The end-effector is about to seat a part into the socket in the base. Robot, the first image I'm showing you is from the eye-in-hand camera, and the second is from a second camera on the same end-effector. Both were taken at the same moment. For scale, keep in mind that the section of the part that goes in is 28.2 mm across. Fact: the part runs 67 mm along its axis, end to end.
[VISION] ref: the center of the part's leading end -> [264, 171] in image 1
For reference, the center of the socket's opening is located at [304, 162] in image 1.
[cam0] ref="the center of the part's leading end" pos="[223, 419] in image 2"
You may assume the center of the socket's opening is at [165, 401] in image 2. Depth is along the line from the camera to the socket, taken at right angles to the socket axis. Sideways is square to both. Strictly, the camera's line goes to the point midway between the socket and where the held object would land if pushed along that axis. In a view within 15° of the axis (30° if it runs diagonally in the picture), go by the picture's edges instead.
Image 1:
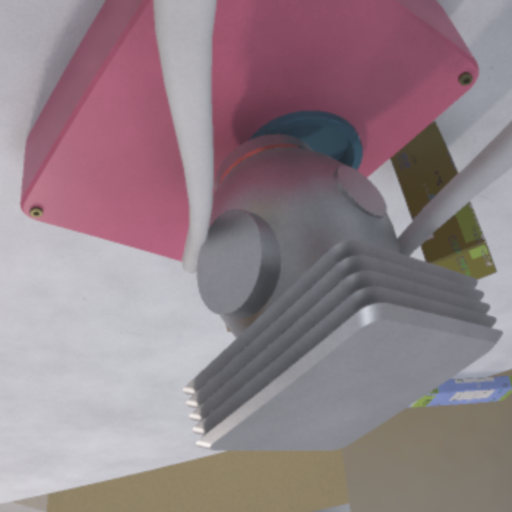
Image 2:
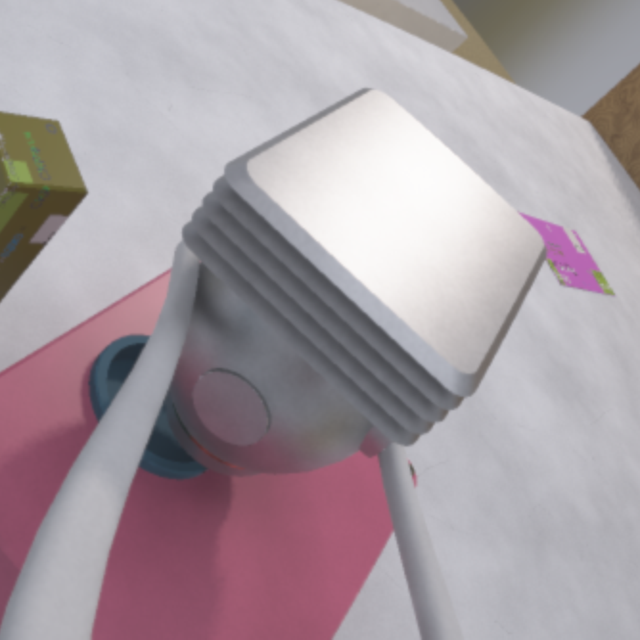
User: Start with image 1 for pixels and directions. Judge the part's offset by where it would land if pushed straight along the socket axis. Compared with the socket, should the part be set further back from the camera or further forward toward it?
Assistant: Further back
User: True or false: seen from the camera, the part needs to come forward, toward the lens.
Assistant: False
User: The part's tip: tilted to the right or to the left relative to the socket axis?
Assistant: Left
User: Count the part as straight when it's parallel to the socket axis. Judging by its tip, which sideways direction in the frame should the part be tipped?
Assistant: Right
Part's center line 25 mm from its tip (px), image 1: [295, 244]
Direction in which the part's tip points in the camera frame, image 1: [-0.17, -0.85, 0.49]
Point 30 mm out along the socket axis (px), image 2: [254, 324]
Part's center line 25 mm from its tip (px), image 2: [285, 354]
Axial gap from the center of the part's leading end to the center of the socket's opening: 4.3 mm
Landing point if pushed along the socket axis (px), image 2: [211, 429]
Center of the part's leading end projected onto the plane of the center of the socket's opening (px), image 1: [262, 160]
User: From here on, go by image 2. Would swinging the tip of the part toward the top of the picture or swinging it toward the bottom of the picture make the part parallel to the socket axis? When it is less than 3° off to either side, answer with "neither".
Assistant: Up
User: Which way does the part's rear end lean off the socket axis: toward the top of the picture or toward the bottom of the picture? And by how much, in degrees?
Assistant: 6° up
